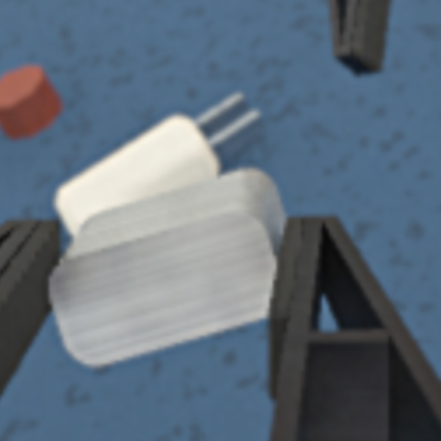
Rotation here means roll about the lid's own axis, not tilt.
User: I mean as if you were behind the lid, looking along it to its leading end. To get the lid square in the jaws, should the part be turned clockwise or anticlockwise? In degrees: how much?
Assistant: 16 degrees clockwise
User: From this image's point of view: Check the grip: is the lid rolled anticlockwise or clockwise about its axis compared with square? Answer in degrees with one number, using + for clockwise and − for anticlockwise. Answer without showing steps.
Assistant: -16
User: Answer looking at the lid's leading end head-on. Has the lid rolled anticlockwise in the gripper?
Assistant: No
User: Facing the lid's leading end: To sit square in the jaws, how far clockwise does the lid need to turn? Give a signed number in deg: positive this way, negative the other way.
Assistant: -16
